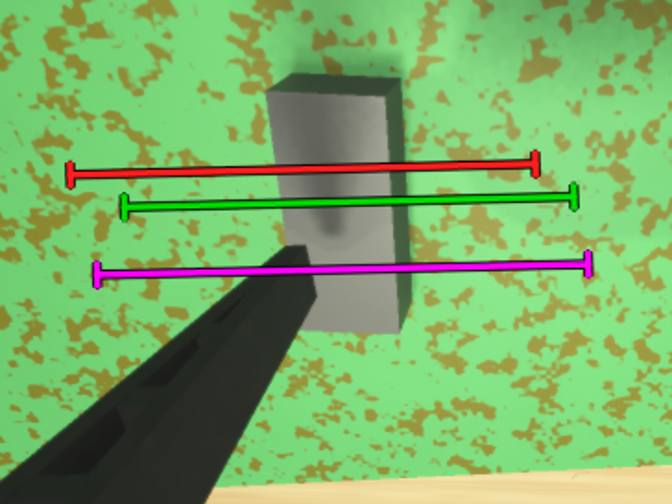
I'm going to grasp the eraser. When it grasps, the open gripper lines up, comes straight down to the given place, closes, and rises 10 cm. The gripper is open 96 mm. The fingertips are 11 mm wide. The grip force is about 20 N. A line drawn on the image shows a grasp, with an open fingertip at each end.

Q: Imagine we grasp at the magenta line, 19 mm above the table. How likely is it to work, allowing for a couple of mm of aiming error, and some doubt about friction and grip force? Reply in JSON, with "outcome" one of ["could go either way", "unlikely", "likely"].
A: {"outcome": "unlikely"}
